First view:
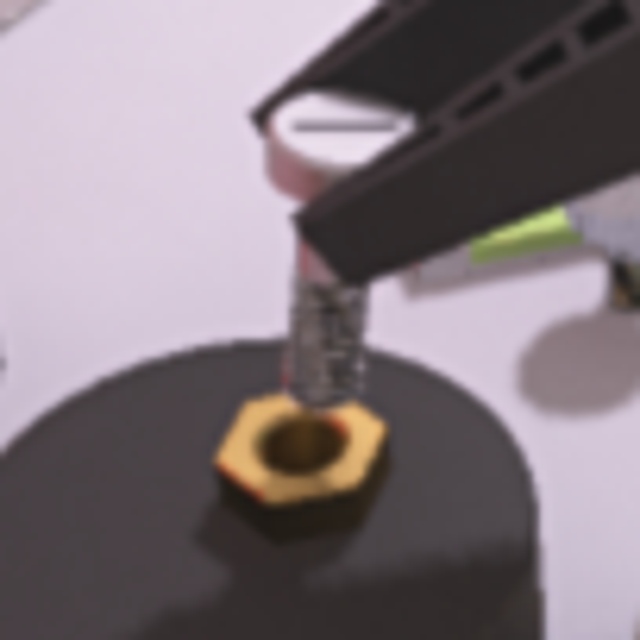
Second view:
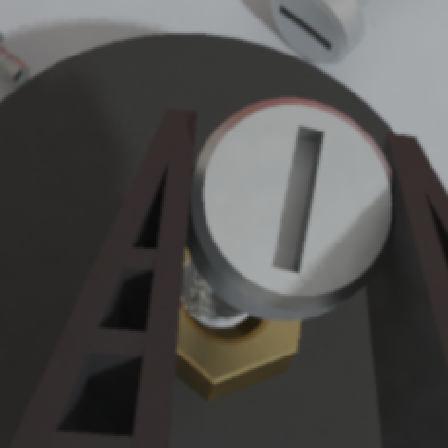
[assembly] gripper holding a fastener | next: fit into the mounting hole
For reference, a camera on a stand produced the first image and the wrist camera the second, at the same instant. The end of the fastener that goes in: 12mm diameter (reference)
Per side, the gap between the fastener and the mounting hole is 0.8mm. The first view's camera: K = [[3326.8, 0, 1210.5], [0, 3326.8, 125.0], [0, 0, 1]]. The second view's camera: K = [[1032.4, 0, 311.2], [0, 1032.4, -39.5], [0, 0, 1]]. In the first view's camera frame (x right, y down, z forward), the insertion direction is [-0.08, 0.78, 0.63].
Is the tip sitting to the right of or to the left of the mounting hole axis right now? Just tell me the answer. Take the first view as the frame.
right
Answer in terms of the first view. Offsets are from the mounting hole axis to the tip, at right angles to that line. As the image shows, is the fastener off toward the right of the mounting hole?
Yes
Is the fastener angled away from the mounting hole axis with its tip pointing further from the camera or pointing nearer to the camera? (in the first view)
nearer
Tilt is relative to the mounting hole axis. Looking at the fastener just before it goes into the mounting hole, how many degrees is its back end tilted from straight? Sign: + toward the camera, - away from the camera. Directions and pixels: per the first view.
-7°
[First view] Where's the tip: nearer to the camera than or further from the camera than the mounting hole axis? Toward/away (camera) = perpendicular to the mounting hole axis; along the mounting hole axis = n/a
nearer
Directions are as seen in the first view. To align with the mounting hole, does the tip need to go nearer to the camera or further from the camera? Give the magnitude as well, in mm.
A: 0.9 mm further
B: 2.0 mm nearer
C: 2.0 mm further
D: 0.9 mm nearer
C
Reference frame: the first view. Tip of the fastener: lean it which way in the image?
Right
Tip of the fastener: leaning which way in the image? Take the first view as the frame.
Left
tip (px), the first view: (322, 392)
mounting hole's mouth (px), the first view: (301, 442)
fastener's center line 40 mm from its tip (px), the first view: (340, 179)
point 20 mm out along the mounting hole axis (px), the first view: (289, 351)
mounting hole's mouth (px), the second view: (229, 294)
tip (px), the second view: (218, 286)
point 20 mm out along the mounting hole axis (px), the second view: (244, 242)
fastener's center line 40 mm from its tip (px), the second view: (279, 218)
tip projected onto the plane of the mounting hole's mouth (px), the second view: (210, 315)
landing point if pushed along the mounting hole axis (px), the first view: (328, 447)
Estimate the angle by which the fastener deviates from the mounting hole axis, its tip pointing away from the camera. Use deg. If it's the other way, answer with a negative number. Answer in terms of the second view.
9
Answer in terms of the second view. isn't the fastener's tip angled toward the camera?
no
